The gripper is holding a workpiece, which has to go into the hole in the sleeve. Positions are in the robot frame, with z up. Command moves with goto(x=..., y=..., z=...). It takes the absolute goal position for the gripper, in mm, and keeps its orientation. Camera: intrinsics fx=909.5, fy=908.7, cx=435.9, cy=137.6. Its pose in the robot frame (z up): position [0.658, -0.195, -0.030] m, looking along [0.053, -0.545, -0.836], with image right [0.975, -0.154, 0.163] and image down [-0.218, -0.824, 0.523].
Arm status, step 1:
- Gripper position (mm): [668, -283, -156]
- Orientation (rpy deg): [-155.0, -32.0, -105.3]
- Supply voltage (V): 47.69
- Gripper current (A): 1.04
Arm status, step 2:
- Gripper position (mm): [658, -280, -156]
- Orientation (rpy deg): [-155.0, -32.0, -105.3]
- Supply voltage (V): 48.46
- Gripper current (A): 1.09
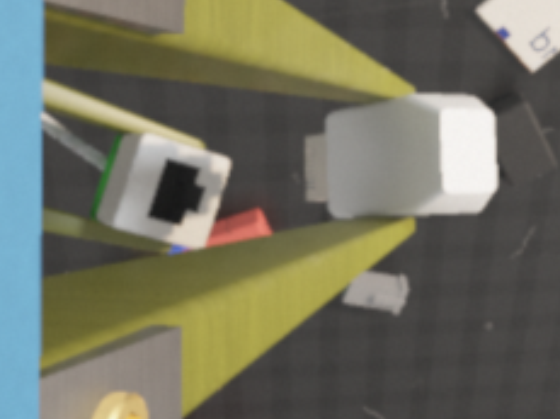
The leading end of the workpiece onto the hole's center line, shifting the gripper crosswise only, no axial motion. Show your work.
Now at [658, -280, -156]
Move by [-19, 5, 9]
x: 658 - 19 = 639
y: -280 + 5 = -275
z: -156 + 9 = -147
Answer: goto(x=639, y=-275, z=-147)
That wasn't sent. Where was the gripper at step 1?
[668, -283, -156]
